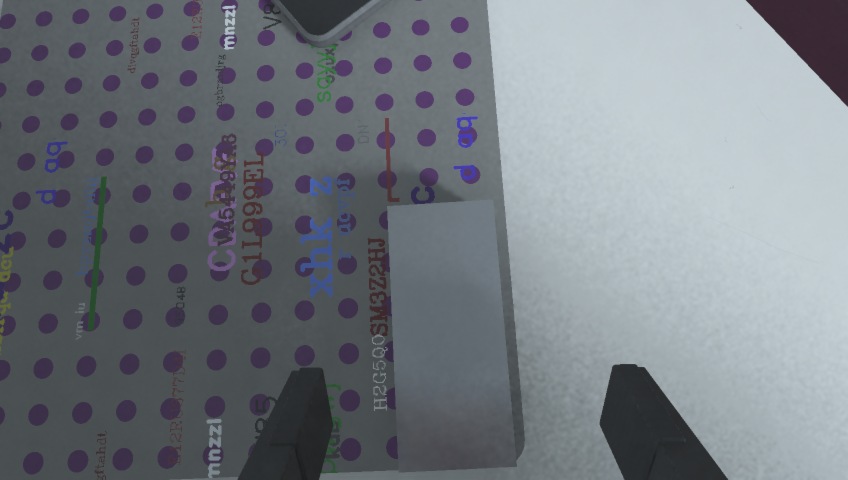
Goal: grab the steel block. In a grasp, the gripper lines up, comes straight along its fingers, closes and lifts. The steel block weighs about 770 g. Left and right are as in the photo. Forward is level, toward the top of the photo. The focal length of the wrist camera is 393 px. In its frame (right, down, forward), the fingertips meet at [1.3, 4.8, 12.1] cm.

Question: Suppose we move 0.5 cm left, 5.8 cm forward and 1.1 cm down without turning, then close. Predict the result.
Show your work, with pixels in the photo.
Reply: Open fingertips: [330, 222] and [566, 217]
Their height above the table: 3.6 cm
Way in: clear.
Between the pads: nothing. They close 0.7 cm short of it.
Answer: The fingers miss it, and close on air.

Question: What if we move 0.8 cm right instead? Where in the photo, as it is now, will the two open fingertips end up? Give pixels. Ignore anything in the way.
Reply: [353, 397] and [630, 395]

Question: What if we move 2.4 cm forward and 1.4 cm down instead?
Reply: [342, 318] and [582, 315]

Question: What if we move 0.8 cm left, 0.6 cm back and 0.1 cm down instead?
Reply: [303, 415] and [579, 413]
